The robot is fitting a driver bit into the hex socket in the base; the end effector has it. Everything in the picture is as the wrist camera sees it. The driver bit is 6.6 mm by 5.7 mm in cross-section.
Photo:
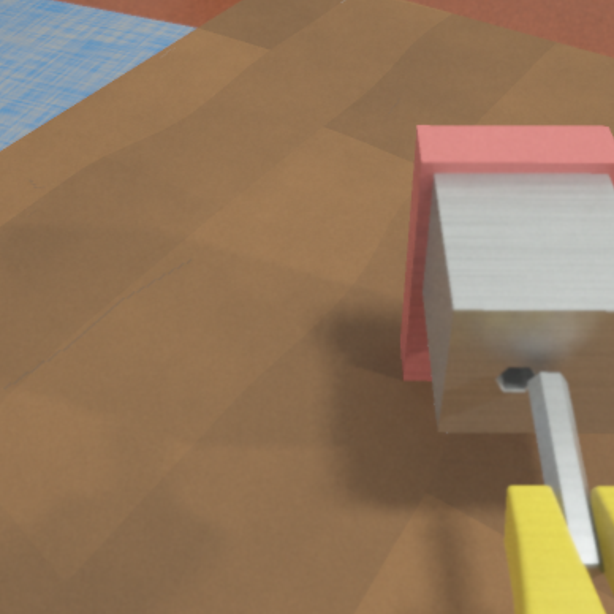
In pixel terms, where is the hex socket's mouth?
(517, 379)
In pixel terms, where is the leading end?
(546, 380)
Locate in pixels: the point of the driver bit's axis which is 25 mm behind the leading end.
(574, 527)
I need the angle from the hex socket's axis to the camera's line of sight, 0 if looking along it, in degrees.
52°
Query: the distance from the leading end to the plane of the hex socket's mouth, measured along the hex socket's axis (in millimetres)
2.4 mm
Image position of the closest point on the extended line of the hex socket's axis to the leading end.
(519, 390)
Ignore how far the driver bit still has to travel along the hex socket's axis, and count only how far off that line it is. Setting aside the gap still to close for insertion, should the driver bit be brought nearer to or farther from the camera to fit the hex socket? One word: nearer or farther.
farther
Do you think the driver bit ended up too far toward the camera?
Yes
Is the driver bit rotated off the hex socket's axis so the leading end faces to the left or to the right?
Right
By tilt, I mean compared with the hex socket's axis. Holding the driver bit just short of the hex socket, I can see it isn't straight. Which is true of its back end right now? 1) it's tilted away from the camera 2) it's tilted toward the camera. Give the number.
1
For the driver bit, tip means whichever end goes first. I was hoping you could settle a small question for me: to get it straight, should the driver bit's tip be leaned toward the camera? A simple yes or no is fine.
No
